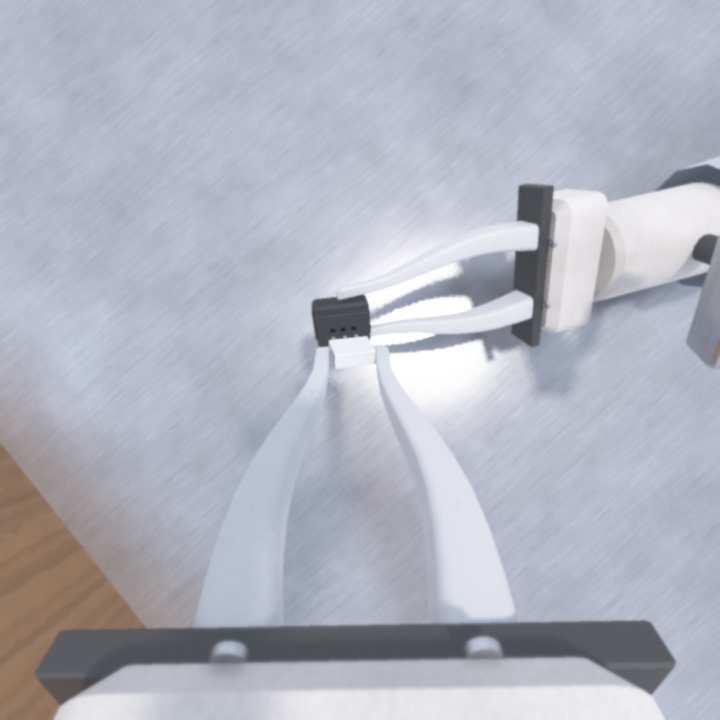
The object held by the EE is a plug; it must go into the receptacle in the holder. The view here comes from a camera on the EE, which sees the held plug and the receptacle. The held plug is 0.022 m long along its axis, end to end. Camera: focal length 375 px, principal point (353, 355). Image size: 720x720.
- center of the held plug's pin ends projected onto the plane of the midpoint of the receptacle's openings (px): (342, 323)
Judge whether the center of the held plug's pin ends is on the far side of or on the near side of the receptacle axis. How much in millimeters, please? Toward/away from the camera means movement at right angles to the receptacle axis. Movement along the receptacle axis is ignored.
near side, 3 mm
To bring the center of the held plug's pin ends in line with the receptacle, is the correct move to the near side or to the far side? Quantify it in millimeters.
far side, 3 mm
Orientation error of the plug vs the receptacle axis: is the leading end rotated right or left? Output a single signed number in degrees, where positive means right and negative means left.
-8
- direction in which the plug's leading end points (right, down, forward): [-0.22, -0.44, 0.87]
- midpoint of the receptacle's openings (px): (343, 330)
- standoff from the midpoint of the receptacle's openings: 16 mm
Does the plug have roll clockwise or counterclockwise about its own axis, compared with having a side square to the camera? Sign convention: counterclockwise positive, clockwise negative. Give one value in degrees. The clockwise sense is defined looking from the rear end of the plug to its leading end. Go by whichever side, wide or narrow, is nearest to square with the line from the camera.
-23
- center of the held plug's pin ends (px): (344, 337)
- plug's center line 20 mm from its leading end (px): (354, 357)
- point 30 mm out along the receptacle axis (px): (347, 359)
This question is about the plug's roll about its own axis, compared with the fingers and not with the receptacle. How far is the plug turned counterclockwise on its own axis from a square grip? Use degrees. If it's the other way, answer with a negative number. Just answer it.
0
